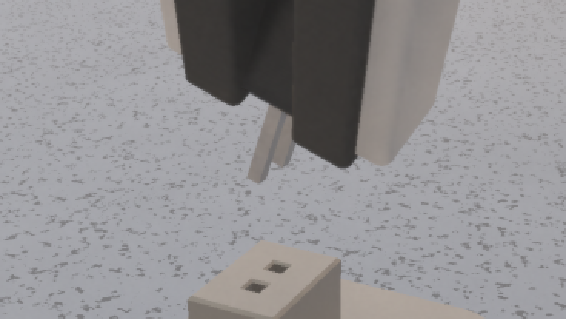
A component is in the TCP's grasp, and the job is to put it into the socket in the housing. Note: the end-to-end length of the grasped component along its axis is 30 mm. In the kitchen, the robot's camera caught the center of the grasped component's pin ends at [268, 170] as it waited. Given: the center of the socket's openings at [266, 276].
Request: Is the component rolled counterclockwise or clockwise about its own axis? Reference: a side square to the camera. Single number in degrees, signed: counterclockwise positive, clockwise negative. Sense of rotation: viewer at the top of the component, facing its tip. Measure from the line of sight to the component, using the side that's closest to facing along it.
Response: -22
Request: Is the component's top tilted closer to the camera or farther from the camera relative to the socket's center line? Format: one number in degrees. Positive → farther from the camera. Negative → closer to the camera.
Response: -10
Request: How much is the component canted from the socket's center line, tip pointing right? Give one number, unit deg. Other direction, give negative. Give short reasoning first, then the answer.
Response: Tip at [268, 170]
10 mm back along its center line: [295, 86]
If it were straight, that would be at [265, 76]
The difference has a component of 29.3 px right
At about 9.98 px/mm, that's 29.3 / 9.98 = 2.9 mm
Its top leans asin(2.9 / 10) = 17° that way, so its tip points left
Answer: -17
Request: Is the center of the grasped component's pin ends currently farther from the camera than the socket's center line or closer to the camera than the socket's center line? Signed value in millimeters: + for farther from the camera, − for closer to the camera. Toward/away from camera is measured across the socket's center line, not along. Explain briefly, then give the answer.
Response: Tip at [268, 170], socket at [266, 276]
Gap along the axis ≈ 13.0 mm
Pushed straight in, it lands at [271, 277]
Its miss has a component of 1.5 px closer to the camera
Scale that way ≈ 4.2 px/mm
Offset = 1.5 / 4.2 = 0.4 mm
Answer: -0.4
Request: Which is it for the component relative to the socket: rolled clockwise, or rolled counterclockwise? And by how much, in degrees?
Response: 0°
